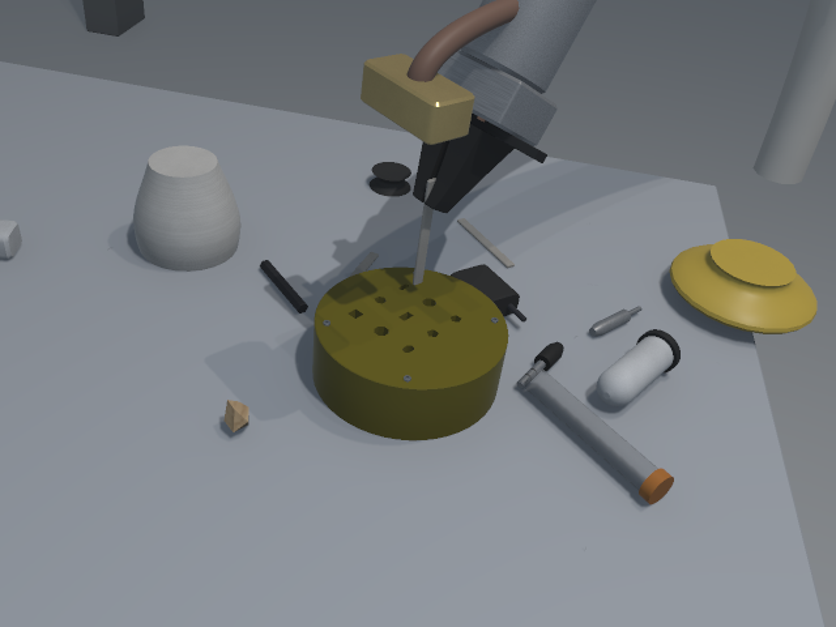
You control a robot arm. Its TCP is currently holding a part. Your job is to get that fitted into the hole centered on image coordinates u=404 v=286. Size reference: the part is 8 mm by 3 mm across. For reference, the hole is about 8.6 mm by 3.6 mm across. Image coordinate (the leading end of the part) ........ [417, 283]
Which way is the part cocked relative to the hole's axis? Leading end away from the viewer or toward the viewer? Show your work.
Leading end at [417, 283]
50 mm back along its center line: [427, 217]
If it were straight, that would be at [425, 218]
The difference has a component of 1.7 px away from the viewer
At about 0.81 px/mm, that's 1.7 / 0.81 = 2.1 mm
Its back end leans asin(2.1 / 50) = 2° that way, so its leading end points toward the viewer
=> Toward
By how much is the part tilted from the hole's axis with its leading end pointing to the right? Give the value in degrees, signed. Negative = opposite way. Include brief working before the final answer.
Leading end at [417, 283]
50 mm back along its center line: [427, 217]
If it were straight, that would be at [425, 218]
The difference has a component of 1.3 px to the right
At about 1.58 px/mm, that's 1.3 / 1.58 = 0.8 mm
Its back end leans asin(0.8 / 50) = 1° that way, so its leading end points to the left
=> -1
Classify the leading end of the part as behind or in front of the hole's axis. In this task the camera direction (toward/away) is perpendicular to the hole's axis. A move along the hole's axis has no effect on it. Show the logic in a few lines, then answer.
Leading end at [417, 283], hole at [404, 286]
Gap along the axis ≈ 7.9 mm
Pushed straight in, it lands at [416, 292]
Its miss has a component of 4.6 px toward the viewer
Scale that way ≈ 0.86 px/mm
Offset = 4.6 / 0.86 = 5.3 mm
=> In front
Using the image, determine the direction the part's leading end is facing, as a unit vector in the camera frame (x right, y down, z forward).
[-0.12, 0.81, 0.57]
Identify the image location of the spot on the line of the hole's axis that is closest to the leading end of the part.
[405, 277]
